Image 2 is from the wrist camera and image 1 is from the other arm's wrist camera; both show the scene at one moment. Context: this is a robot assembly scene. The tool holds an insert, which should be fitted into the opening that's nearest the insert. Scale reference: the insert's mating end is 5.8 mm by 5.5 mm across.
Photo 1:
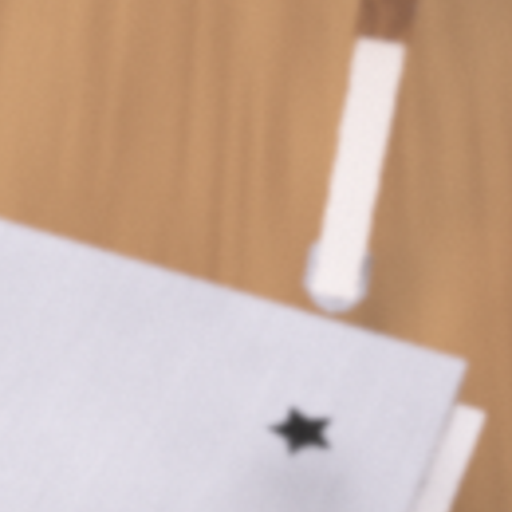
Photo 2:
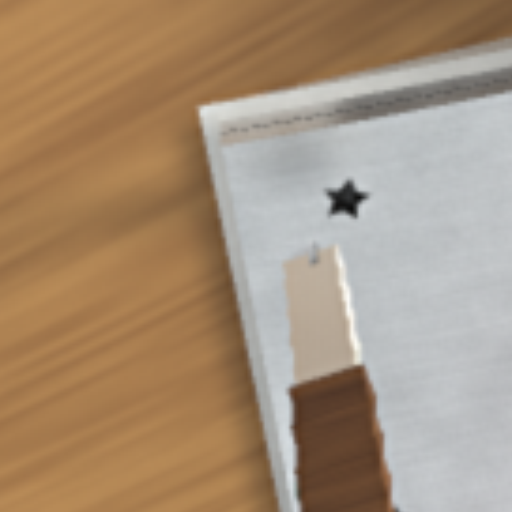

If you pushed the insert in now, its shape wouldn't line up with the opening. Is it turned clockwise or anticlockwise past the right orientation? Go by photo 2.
It's turned anticlockwise past it.
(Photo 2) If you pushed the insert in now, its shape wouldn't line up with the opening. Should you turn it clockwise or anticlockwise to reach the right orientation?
Turn it clockwise.
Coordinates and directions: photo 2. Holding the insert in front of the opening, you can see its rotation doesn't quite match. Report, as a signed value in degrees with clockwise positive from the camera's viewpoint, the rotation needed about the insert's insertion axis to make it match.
+10.5 degrees
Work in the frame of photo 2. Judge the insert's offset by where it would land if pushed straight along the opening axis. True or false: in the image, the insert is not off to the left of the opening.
False
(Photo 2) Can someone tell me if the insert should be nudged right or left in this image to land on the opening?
It should be nudged right.
